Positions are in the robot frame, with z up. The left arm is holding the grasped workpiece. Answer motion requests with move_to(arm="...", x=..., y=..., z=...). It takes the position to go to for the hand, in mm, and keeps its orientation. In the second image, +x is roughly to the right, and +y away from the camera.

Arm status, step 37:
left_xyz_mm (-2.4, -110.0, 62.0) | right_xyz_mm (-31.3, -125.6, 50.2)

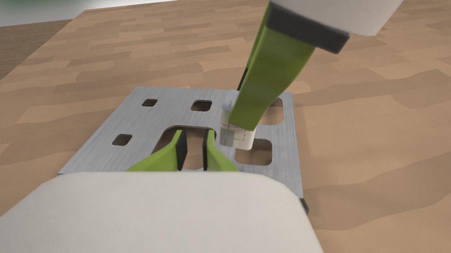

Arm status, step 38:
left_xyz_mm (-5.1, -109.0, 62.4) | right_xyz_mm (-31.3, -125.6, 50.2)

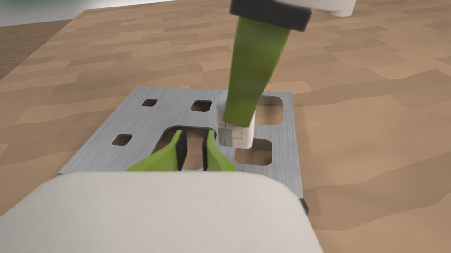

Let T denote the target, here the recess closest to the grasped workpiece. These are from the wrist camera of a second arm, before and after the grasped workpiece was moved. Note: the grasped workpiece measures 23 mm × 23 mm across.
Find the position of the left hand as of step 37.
(-2.4, -110.0, 62.0)
